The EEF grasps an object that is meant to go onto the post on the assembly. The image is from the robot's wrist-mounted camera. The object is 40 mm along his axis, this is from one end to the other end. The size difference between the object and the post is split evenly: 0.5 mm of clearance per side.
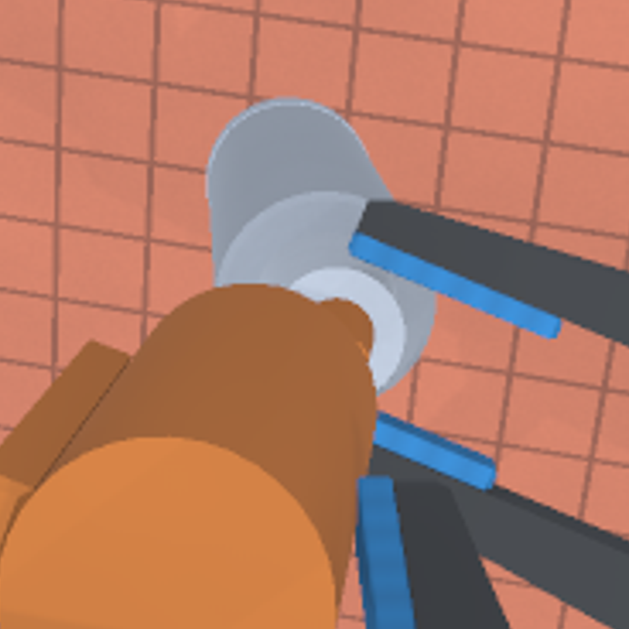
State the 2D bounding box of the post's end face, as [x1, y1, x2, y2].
[320, 337, 368, 384]
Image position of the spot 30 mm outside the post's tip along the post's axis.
[376, 466]
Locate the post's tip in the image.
[344, 360]
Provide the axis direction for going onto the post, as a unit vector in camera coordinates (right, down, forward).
[0.00, -0.12, 0.99]
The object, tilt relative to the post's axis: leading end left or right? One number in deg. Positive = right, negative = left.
6.8
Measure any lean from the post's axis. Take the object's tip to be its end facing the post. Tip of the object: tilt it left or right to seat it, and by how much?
Left by 6.8°
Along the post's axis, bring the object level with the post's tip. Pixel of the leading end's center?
[243, 327]
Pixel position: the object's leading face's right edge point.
[377, 408]
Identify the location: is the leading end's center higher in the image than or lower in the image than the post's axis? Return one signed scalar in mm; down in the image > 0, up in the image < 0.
-2.3
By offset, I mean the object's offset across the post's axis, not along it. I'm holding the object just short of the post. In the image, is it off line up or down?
up
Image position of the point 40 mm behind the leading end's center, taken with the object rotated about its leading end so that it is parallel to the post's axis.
[275, 609]
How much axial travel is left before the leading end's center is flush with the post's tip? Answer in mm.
Unclear when looking along the axis: probably 19 to 37 mm. A look from the side would help.
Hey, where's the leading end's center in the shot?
[252, 405]
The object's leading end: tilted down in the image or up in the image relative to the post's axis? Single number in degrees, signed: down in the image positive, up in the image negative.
0.3
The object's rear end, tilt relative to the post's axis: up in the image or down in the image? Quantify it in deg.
up, 0.3 degrees
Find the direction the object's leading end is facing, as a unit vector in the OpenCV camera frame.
[0.12, -0.11, 0.99]
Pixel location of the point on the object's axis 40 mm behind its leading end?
[165, 603]
